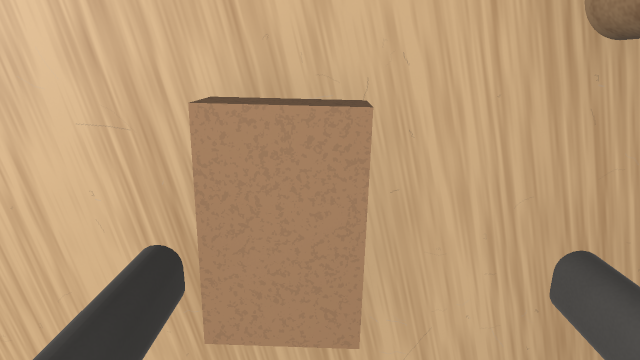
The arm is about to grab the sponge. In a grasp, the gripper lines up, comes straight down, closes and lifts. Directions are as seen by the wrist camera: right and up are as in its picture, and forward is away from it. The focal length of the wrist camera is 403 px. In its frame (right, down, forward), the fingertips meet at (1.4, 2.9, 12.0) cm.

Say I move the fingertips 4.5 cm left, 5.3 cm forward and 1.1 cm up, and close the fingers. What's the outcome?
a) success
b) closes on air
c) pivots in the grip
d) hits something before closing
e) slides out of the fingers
a

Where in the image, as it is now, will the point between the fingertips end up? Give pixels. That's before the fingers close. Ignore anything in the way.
(247, 221)

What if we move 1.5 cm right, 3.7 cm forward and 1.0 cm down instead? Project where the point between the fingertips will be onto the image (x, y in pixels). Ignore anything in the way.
(393, 278)

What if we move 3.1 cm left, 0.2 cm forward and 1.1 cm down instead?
(262, 310)
